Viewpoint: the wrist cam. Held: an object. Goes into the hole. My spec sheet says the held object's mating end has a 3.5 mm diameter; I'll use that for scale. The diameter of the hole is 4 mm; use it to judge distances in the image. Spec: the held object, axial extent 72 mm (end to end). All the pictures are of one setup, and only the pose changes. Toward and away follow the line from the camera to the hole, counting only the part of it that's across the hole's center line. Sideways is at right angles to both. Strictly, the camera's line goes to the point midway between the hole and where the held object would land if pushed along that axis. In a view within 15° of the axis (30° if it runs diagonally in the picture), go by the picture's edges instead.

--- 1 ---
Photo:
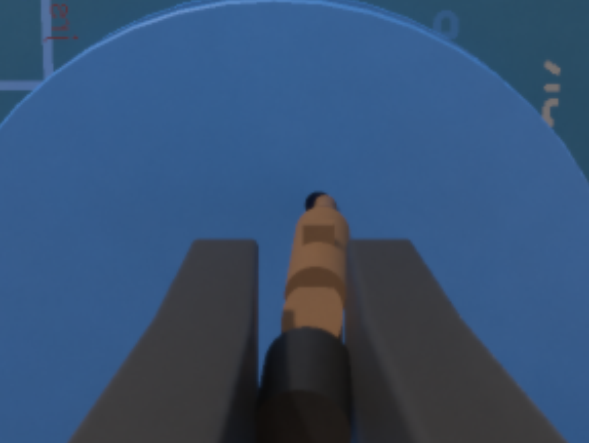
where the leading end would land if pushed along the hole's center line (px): (325, 204)
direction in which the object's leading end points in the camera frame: [0.08, -0.25, 0.97]
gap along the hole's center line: 0.3 mm

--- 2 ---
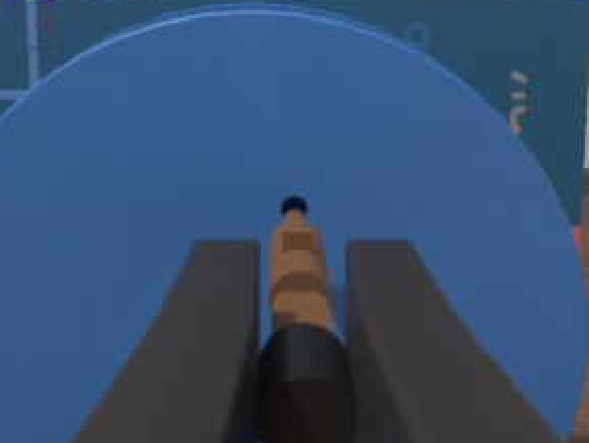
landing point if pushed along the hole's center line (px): (294, 208)
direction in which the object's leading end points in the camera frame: [0.00, -0.20, 0.98]
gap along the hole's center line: 7.0 mm

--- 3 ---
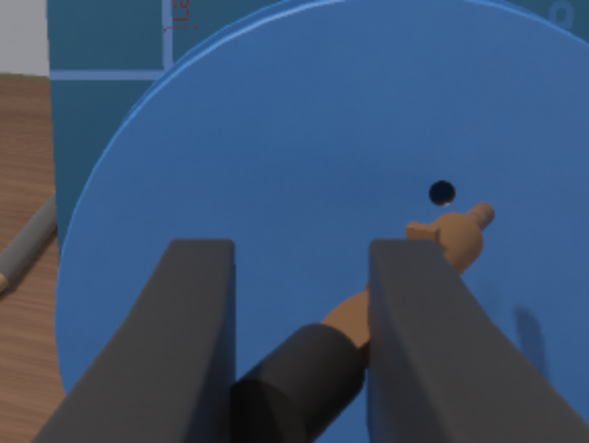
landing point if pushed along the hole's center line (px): (472, 193)
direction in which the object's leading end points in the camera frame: [0.47, -0.23, 0.85]
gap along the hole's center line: 10.2 mm

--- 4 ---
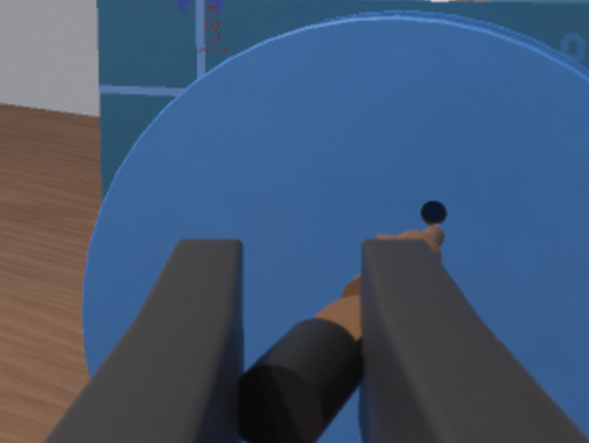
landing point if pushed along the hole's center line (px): (441, 217)
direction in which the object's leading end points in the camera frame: [0.35, -0.15, 0.92]
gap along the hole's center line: 12.2 mm

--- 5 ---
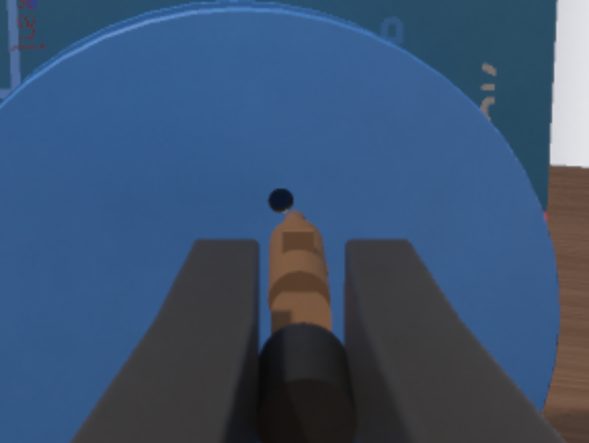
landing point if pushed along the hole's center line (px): (287, 200)
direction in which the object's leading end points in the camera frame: [0.00, -0.20, 0.98]
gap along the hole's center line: 12.1 mm

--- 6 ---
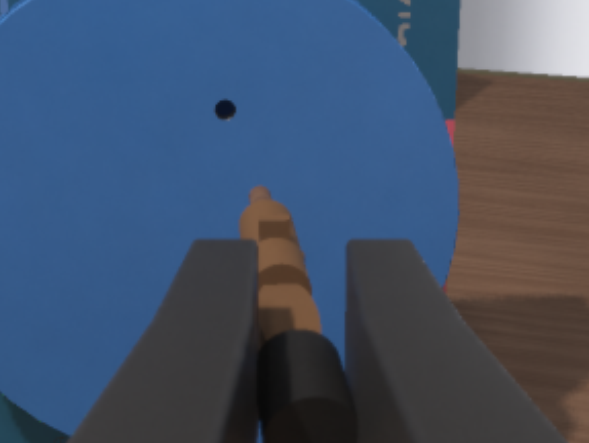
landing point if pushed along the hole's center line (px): (240, 106)
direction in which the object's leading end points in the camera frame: [-0.09, -0.28, 0.96]
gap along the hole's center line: 54.6 mm

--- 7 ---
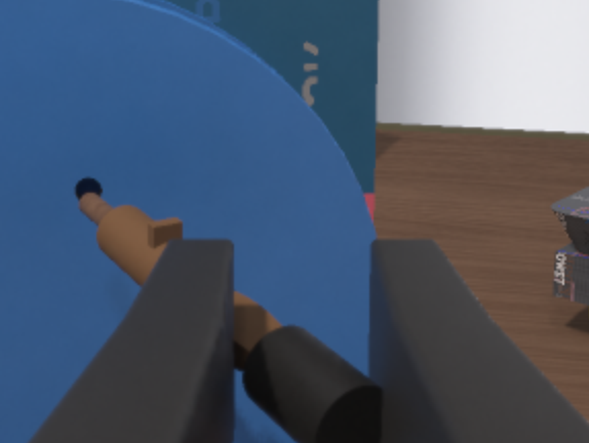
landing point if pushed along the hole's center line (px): (88, 184)
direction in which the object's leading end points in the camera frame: [-0.51, -0.27, 0.82]
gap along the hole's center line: 10.5 mm

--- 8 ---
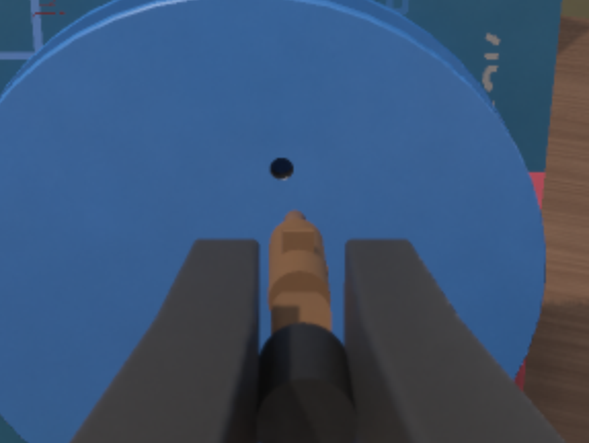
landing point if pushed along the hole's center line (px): (292, 157)
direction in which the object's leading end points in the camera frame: [0.00, -0.20, 0.98]
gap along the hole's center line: 25.5 mm
